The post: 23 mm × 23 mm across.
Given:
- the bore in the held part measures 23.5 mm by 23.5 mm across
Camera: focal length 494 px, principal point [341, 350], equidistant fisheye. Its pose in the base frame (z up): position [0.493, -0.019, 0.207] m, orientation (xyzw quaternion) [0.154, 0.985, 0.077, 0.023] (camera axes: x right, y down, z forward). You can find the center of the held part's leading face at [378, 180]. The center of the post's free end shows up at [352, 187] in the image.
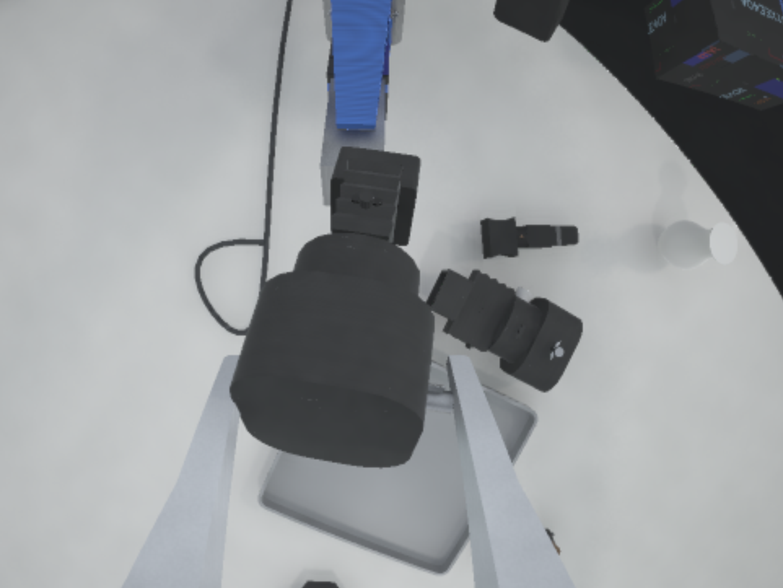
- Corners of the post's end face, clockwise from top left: [319, 166], [384, 167], [381, 207], [323, 205]
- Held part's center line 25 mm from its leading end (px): [368, 229]
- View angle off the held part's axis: 41°
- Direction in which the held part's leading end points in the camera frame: [0.18, -0.86, 0.48]
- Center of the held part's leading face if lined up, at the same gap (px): [351, 195]
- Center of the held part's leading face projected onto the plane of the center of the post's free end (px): [378, 172]

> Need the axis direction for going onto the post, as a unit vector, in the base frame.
[-0.31, -0.80, -0.52]

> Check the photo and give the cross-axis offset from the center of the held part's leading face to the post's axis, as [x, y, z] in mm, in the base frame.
[10.3, 1.3, -8.0]

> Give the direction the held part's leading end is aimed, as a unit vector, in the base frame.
[-0.40, -0.68, -0.61]

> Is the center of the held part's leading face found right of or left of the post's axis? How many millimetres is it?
9.4 mm right

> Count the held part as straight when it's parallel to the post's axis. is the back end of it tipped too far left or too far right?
left

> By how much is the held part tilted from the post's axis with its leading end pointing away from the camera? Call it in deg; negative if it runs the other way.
7

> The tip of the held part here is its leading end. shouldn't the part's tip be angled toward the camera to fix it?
yes

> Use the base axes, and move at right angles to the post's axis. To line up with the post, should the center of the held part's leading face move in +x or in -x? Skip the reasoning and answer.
+x

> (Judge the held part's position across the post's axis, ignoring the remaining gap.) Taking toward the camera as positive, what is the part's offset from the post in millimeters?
9.2 mm

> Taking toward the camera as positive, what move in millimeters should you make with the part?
-9.2 mm

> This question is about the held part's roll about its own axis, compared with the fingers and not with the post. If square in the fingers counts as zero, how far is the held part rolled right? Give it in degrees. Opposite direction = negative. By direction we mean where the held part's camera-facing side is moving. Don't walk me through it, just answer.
0
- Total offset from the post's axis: 13.1 mm
